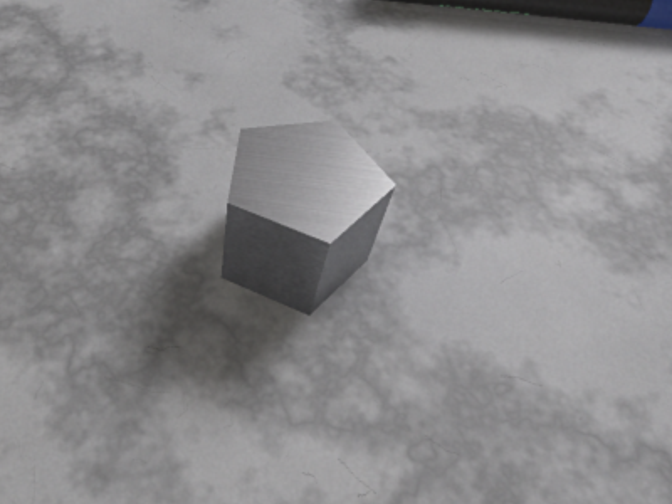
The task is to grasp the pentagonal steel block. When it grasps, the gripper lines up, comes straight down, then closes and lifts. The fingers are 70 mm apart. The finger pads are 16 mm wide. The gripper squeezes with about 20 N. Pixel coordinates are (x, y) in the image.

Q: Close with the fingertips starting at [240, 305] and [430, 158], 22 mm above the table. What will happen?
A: It's held firmly, and lifts cleanly.
